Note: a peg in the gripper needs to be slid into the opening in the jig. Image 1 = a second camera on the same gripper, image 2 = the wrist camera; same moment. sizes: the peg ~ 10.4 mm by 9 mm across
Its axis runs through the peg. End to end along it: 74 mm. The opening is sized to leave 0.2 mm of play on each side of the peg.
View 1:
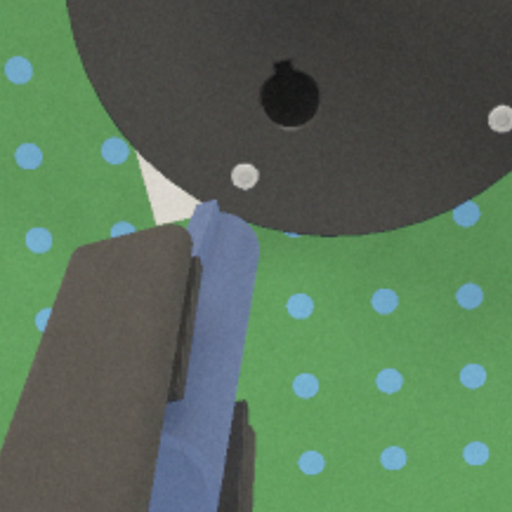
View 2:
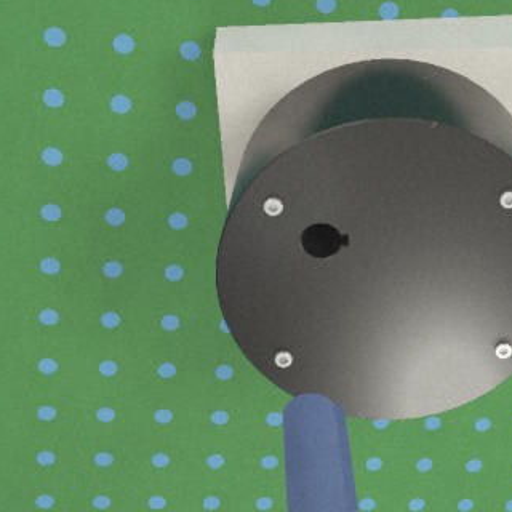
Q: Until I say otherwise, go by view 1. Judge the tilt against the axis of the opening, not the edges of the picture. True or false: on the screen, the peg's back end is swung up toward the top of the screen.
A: True
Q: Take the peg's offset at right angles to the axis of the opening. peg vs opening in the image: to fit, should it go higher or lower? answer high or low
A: high
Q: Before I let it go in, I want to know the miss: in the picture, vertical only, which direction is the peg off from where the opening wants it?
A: Down
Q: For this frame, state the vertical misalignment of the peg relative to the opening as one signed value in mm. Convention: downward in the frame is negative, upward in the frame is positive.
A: -1 mm
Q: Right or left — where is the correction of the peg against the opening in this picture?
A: Right
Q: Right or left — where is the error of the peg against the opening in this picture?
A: Left
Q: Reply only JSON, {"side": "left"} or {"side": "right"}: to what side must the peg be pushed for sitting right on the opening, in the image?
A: {"side": "right"}
